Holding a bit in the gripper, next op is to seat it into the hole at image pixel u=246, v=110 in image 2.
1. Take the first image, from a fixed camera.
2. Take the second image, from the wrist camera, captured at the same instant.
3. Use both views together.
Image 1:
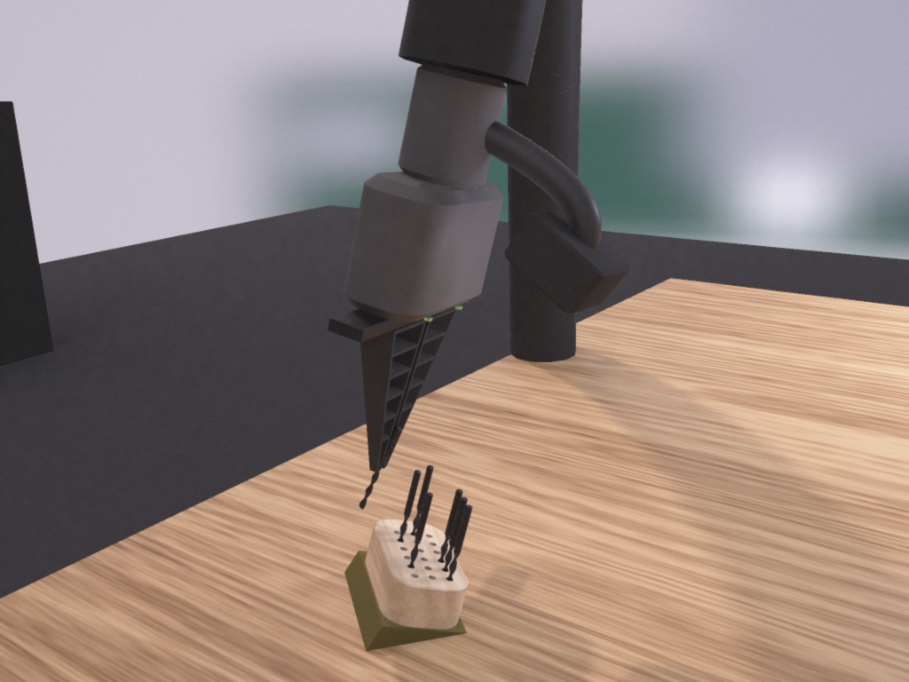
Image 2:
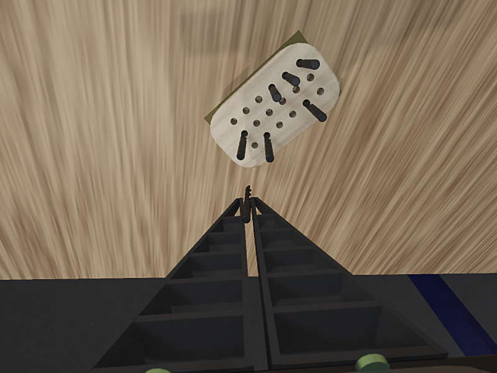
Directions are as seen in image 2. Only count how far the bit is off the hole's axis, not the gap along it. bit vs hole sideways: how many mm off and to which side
6 mm, right

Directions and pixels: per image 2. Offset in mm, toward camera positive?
-41 mm

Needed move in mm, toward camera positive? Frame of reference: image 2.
41 mm

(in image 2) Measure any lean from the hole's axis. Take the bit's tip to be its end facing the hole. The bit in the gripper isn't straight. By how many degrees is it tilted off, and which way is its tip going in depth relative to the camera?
11°, tip away from the camera
